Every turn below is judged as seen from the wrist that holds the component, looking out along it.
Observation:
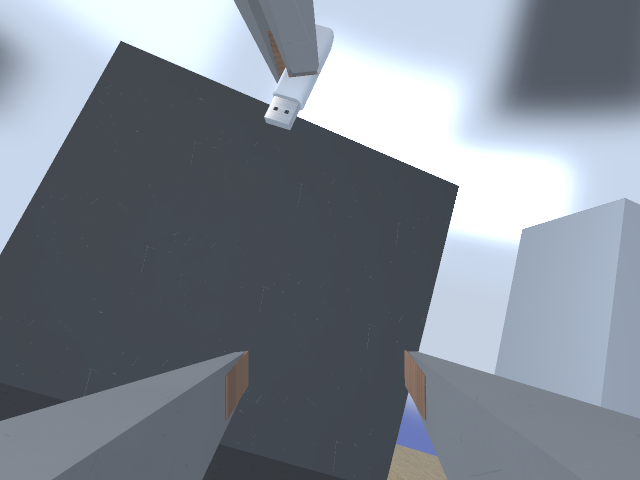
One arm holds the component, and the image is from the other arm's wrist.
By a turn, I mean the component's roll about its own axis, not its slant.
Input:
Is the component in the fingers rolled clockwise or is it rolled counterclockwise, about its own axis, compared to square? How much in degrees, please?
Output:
clockwise, 21°
